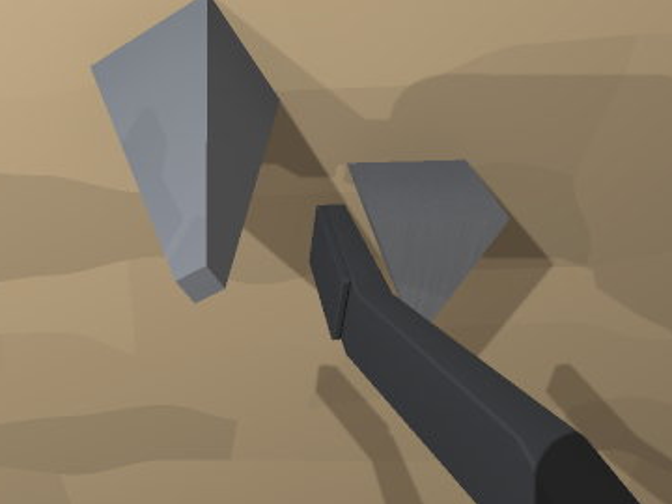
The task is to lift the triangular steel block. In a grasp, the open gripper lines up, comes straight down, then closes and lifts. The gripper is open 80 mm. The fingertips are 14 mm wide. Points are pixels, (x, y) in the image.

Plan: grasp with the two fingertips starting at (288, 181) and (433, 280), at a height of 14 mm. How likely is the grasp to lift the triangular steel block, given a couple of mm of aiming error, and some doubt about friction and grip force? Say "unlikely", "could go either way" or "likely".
could go either way
